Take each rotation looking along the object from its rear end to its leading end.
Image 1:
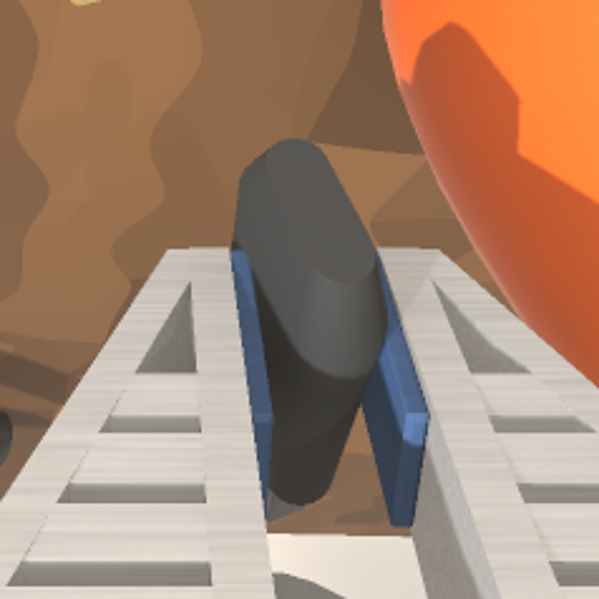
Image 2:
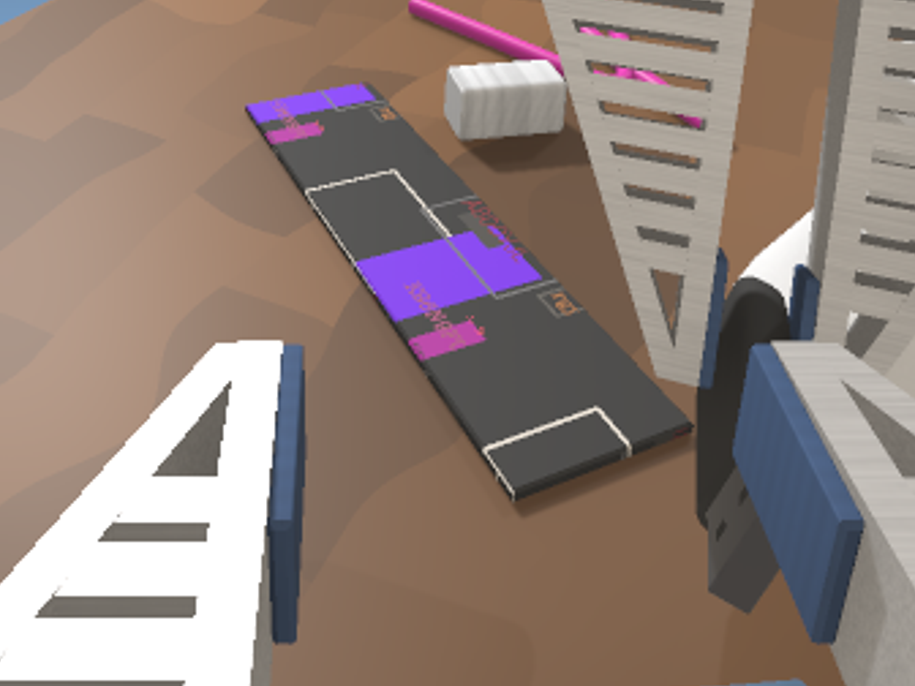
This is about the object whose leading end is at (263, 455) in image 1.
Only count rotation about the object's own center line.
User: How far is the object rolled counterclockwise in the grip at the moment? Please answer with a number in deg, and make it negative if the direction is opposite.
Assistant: 17.7
